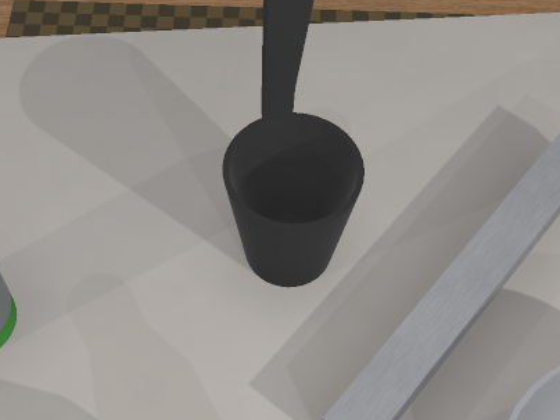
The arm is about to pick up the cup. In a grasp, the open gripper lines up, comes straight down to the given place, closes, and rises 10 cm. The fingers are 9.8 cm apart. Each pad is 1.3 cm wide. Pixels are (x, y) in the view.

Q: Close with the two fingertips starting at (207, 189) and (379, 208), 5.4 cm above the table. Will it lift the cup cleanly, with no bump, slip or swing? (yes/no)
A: yes
